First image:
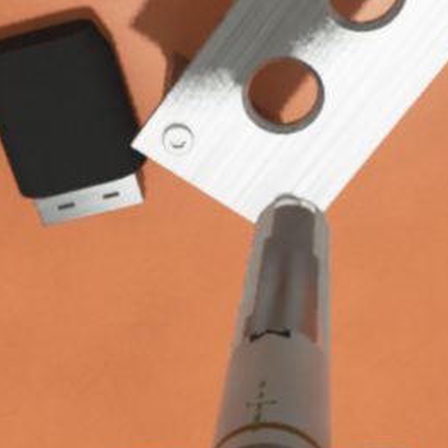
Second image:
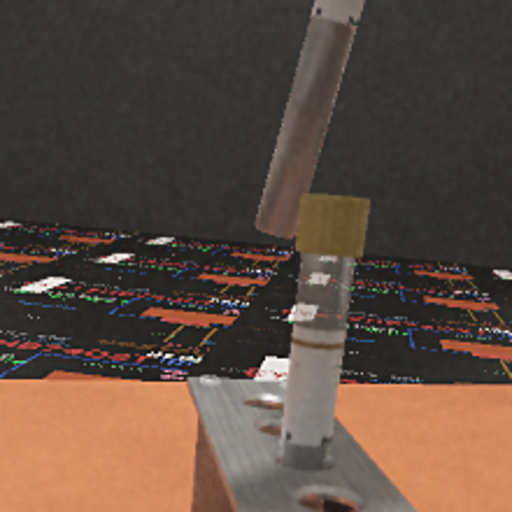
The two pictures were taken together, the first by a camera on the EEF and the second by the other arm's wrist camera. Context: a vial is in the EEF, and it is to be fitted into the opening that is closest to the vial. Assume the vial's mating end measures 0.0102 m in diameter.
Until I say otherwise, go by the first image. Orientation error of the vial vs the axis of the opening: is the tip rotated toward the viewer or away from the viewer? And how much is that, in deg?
10 deg away

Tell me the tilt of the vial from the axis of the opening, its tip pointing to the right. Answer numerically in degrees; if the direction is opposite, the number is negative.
+4

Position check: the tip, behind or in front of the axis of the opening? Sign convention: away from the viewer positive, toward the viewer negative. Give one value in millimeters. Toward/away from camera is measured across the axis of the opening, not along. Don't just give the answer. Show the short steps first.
The first image: tip at (292, 231), opening at (283, 96)
The second image: tip at (274, 233), opening at (265, 401)
Let g be the gap along the axis, d the offset away from the first image's camera, and s the offset to the right in the first image
s ≈ -1.1 mm
In the first image it looks 17.8 mm out along the axis: 0.36 g + 0.93 d + 0.01 s = 17.8
In the second image it looks 40.0 mm out along the axis: 0.96 g + 0.15 d - 0.22 s = 40.0
Solving: g = 40.9 mm, d = 3.3 mm
So: +3.3
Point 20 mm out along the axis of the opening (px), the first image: (289, 145)
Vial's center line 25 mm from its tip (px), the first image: (285, 299)
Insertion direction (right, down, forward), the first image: [-0.02, -0.43, 0.90]
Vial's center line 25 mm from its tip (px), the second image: (305, 124)
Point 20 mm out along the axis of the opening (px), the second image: (273, 322)
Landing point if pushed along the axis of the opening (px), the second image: (257, 397)
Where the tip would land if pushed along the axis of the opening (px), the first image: (279, 115)

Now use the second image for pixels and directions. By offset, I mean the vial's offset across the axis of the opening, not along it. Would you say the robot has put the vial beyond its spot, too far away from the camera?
Yes

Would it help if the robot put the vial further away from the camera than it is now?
No

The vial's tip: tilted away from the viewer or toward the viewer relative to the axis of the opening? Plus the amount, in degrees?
3 deg away

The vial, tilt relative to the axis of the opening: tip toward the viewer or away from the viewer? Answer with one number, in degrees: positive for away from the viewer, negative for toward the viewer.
+3
